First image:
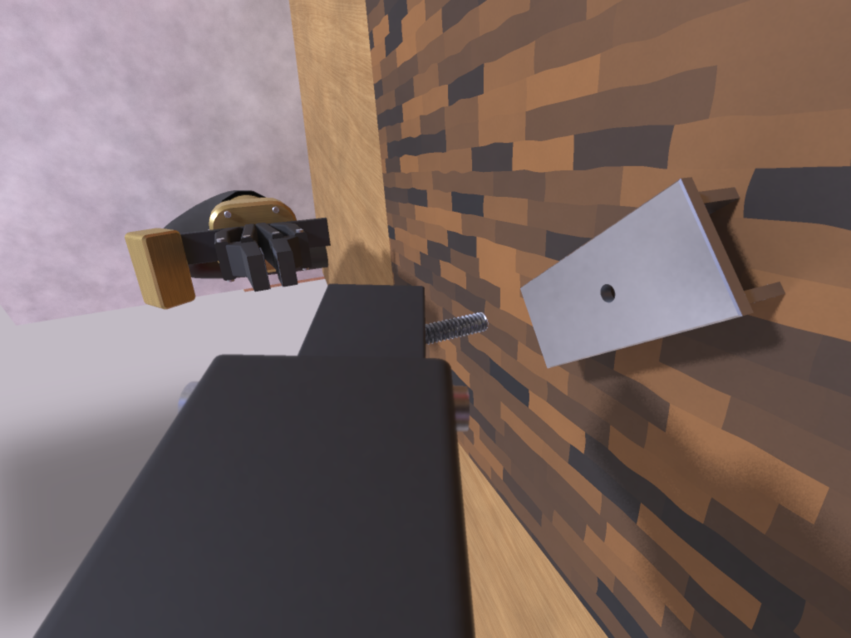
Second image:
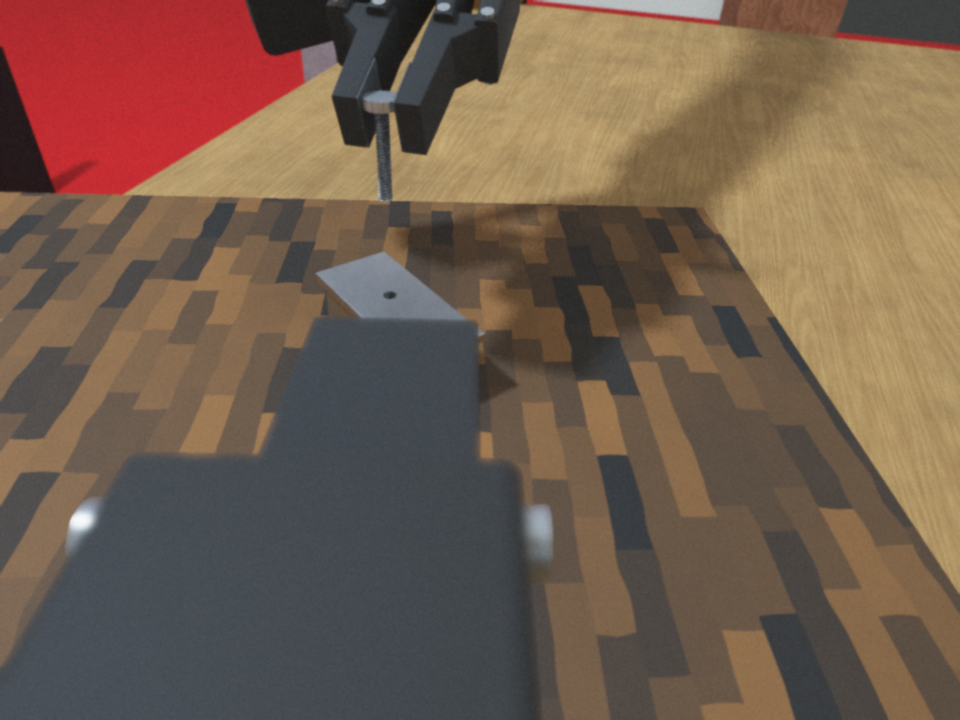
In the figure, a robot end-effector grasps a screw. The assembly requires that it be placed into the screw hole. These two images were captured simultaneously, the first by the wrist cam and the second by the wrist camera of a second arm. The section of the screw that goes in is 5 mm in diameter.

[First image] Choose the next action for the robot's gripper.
It's lined up and straight, so slide it straight in.
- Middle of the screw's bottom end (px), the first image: (483, 321)
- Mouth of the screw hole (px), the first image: (607, 293)
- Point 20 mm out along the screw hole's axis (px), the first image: (549, 306)
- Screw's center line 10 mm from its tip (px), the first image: (446, 329)
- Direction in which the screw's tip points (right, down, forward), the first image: [0.92, -0.20, 0.33]
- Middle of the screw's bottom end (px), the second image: (385, 199)
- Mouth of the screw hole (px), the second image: (390, 295)
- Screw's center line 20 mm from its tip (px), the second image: (383, 143)
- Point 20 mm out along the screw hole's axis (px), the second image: (387, 249)
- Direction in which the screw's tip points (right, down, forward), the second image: [-0.04, 0.78, 0.62]
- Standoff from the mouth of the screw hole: 39.8 mm
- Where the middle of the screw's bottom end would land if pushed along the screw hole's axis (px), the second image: (389, 295)
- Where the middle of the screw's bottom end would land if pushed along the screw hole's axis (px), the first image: (607, 293)
